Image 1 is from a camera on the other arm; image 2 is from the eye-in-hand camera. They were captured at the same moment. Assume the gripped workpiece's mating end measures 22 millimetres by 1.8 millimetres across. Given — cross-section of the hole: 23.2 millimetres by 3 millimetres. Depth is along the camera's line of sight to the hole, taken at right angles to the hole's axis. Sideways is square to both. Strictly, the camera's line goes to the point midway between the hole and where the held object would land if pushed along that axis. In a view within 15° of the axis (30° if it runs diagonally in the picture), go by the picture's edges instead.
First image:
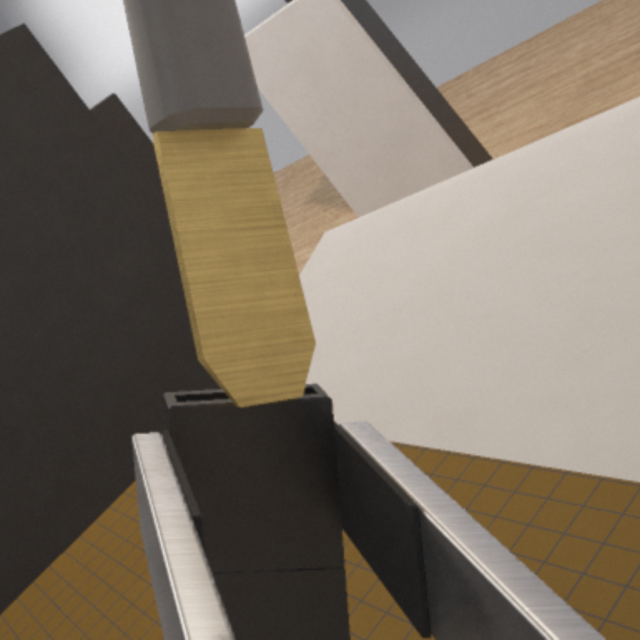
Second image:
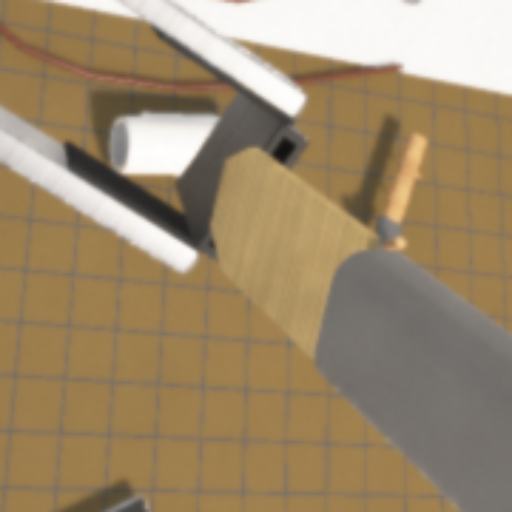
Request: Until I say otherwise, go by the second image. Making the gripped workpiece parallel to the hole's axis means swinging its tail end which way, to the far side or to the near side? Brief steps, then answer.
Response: Tip at [220, 192]
50 mm back along its center line: [369, 319]
If it were straight, that would be at [261, 282]
The difference has a component of 92.4 px to the far side
At about 6.85 px/mm, that's 92.4 / 6.85 = 13.5 mm
Its tail end leans asin(13.5 / 50) = 16° that way, so its tip points to the near side
=> near side
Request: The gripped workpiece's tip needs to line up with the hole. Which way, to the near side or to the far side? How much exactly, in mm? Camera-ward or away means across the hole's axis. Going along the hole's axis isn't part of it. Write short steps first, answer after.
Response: The second image: tip at [220, 192], hole at [252, 194]
The first image: tip at [270, 402], hole at [244, 394]
Let g be the gap along the axis, d the offset away from the second image's camera, and s the offset to the right in the second image
s ≈ -4.9 mm
In the second image it looks -3.2 mm out along the axis: 0.28 g + 0.96 d + 0.04 s = -3.2
In the first image it looks -1.1 mm out along the axis: 0.92 g + 0.37 d + 0.11 s = -1.1
Solving: g = 0.7 mm, d = -3.3 mm
=> 3.3 mm to the far side
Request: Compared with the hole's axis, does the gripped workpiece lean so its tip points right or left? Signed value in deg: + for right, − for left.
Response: -13
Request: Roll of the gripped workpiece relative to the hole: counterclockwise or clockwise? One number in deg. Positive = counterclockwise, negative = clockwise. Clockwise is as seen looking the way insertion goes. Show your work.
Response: Across its tip, its midline runs from [212, 225] to [227, 160]
Matched to the hole, that would run from [201, 221] to [239, 163]
So it's rolled about 24° counterclockwise
=> 24
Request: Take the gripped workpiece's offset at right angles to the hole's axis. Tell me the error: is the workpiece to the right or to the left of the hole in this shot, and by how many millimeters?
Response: To the left, 4.9 millimeters
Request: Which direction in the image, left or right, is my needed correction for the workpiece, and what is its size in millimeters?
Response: Right, 4.9 mm
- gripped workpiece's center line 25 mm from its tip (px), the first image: [235, 249]
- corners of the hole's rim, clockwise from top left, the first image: [174, 395], [312, 386], [318, 393], [177, 402]
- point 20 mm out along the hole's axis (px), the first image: [235, 278]
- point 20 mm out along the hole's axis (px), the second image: [270, 225]
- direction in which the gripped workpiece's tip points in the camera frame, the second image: [-0.47, -0.22, 0.85]
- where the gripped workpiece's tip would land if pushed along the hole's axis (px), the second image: [219, 191]
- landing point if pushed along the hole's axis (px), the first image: [270, 406]
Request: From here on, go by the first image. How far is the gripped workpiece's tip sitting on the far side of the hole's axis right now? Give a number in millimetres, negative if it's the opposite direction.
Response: -4.5
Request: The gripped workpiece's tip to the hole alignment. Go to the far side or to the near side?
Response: far side
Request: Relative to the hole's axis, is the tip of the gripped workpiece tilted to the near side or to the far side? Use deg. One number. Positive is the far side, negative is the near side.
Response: -19
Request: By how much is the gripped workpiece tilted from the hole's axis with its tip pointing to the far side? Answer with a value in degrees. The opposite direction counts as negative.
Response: -19
